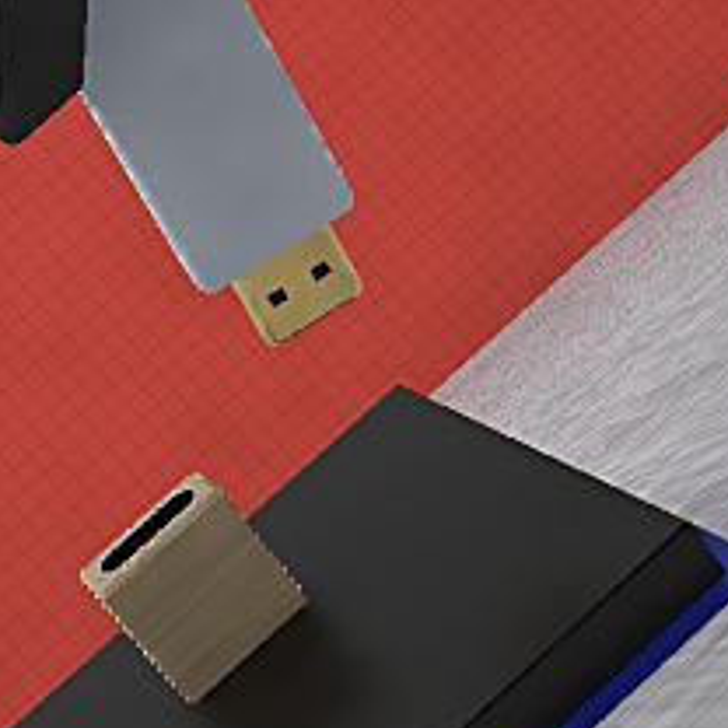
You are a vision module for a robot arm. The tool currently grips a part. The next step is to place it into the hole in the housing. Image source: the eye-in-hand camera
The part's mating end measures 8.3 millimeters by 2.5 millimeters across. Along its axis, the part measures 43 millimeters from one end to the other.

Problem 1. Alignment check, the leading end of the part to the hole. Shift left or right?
left
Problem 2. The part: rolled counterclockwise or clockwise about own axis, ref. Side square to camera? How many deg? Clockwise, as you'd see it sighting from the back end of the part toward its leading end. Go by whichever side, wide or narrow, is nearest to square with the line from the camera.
4° counterclockwise
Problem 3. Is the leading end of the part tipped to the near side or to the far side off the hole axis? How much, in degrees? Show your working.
If it were straight, the part would be seen about 68° from end-on
It's seen about 66° from end-on
Its back end leans 68 - 66 = 2° to the near side, so its leading end points to the far side
Answer: 2° to the far side
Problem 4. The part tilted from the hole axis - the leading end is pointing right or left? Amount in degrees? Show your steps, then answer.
Leading end at (315, 315)
20 mm back along its center line: (184, 88)
If it were straight, that would be at (156, 104)
The difference has a component of 31.3 px right
At about 14.32 px/mm, that's 31.3 / 14.32 = 2.2 mm
Its back end leans asin(2.2 / 20) = 6° that way, so its leading end points left
Answer: 6° left
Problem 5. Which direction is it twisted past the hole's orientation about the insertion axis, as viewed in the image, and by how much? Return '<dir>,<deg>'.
clockwise,10
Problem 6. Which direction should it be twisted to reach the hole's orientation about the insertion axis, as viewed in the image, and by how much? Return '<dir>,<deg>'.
counterclockwise,10
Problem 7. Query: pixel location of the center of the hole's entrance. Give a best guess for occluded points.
(147, 531)
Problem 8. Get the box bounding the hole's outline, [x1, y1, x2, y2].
[101, 490, 194, 573]
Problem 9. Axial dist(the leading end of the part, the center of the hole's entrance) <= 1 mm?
no
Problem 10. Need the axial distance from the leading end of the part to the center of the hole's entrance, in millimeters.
5.0
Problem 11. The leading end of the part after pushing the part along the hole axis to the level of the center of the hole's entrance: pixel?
(353, 365)
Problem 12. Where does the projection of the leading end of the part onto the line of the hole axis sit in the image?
(107, 482)
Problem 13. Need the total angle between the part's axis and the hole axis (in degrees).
7
